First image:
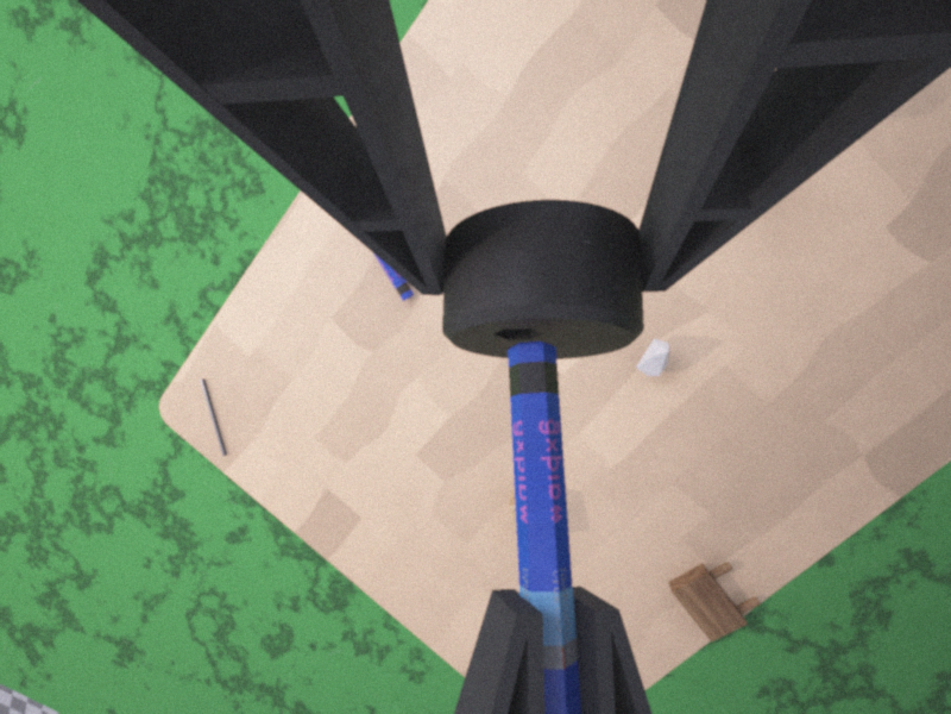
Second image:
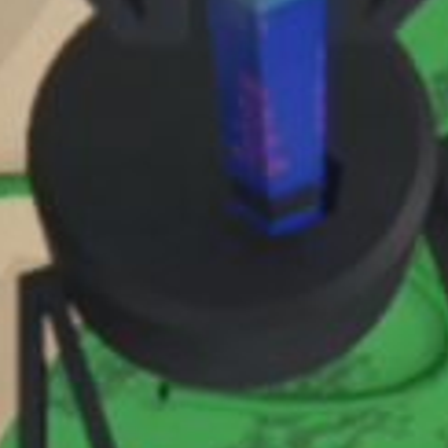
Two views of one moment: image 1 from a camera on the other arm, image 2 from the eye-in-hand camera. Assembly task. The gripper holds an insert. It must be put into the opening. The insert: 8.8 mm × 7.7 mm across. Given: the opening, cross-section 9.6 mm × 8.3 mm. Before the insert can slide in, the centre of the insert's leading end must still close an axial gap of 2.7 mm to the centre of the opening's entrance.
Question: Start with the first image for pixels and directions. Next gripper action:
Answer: Tilt the insert's rear end 3.4 degrees left, pivoting on its leading end. Turn it 3.9 degrees clockwise, as seen from its rear end. Move the insert 2.4 mm left and 1.6 mm away from the camera. Then slide it straight in.
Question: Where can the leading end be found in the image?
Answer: (531, 346)
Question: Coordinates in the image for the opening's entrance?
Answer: (518, 334)
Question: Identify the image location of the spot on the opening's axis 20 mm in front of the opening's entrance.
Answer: (517, 442)
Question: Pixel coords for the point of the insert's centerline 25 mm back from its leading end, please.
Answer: (539, 486)
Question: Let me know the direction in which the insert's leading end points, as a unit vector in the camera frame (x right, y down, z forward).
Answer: [-0.04, -0.98, 0.19]
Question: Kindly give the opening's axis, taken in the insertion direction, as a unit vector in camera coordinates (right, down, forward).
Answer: [0.02, -0.98, 0.19]
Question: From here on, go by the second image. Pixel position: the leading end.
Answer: (277, 192)
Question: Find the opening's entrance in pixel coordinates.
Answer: (295, 181)
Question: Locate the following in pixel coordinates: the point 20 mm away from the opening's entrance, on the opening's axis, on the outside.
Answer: (306, 80)
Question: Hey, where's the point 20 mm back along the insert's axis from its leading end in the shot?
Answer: (272, 95)
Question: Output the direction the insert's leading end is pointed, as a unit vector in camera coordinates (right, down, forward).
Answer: [0.17, 0.34, 0.92]
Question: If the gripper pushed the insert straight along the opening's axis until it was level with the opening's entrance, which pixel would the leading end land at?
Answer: (276, 203)
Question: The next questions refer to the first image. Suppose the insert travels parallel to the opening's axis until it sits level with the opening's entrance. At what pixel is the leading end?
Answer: (531, 332)
